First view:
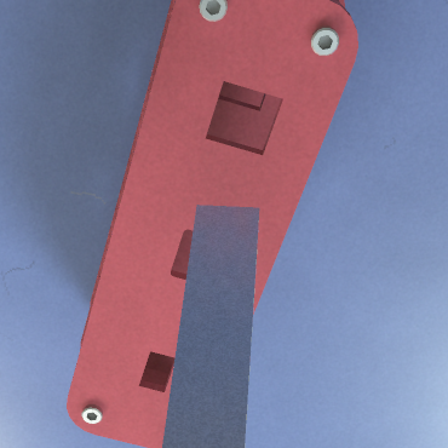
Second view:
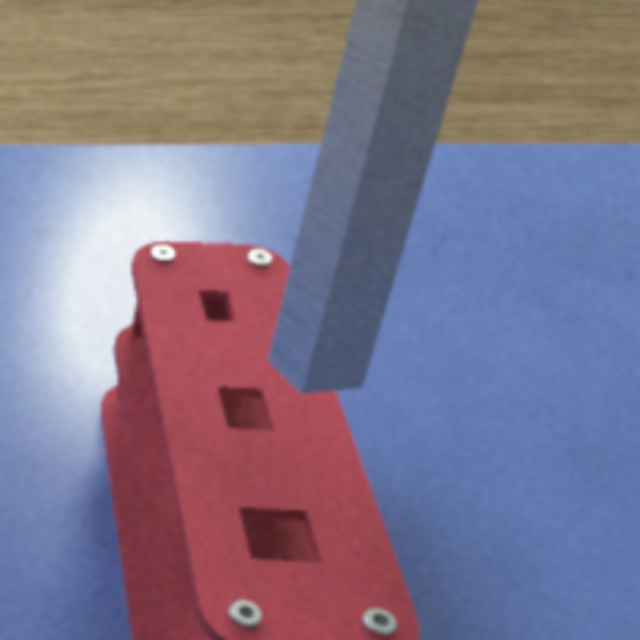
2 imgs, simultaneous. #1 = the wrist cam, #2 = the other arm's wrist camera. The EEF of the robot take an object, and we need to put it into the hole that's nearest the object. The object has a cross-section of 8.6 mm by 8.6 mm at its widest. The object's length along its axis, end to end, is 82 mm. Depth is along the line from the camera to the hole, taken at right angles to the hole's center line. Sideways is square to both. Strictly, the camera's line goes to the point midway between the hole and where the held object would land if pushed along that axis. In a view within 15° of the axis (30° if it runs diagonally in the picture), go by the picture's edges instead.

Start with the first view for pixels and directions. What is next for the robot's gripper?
Tilt the object's tail end 3° right and 10° toward the camera, pivoting on its tip. Twist it 16° clockwise, as seen from its tail end. Move the object 2.5 mm right and 7.2 mm toward the camera. Then slide it straight in.
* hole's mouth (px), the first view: (243, 119)
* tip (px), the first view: (227, 231)
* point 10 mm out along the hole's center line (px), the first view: (244, 144)
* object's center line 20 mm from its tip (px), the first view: (217, 330)
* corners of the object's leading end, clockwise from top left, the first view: (196, 204), (259, 207), (256, 256), (197, 253)
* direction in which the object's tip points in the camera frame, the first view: [0.10, -0.72, 0.69]
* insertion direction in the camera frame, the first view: [0.05, -0.59, 0.81]
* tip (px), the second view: (313, 373)
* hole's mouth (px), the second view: (279, 534)
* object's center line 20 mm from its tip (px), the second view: (351, 235)
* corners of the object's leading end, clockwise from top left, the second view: (267, 360), (325, 354), (362, 387), (301, 394)
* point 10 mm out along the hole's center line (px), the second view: (298, 485)
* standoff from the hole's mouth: 23.4 mm
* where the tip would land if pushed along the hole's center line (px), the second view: (269, 494)
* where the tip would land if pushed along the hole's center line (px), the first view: (228, 162)
